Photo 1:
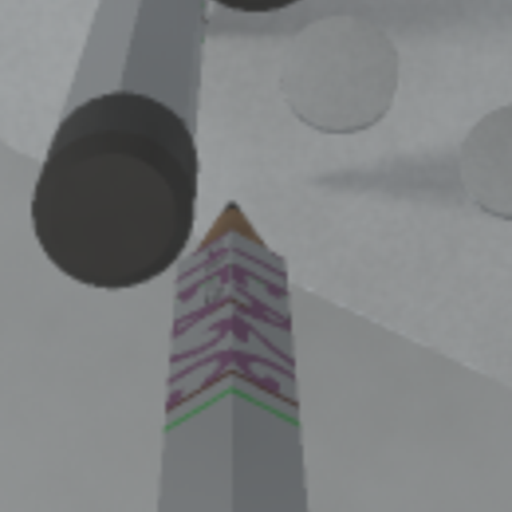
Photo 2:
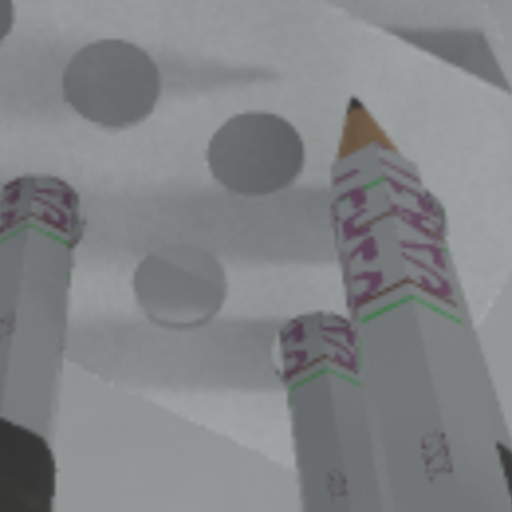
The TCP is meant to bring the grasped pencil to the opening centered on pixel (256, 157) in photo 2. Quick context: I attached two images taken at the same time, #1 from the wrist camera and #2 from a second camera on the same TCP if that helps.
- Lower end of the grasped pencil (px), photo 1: (231, 206)
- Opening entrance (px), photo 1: (341, 75)
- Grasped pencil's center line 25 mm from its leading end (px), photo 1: (232, 309)
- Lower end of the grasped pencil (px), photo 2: (354, 100)
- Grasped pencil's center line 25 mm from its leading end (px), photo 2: (377, 204)
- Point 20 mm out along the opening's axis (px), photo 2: (265, 234)
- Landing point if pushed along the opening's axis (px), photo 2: (347, 77)
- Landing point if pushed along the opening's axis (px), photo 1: (232, 181)

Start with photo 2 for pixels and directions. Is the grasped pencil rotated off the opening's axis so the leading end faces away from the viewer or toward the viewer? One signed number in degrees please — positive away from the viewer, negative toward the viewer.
-1.4

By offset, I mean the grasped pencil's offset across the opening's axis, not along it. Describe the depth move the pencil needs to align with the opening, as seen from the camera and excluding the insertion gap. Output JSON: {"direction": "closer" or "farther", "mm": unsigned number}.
{"direction": "farther", "mm": 7.0}

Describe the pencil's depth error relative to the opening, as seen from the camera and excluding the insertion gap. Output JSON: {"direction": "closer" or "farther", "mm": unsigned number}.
{"direction": "closer", "mm": 7.0}

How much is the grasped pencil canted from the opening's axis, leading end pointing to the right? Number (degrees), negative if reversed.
0.8

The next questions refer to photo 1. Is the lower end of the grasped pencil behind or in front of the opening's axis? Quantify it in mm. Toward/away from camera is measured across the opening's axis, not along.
8.5 mm behind

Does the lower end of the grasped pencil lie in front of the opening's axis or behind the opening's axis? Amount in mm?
8.5 mm behind
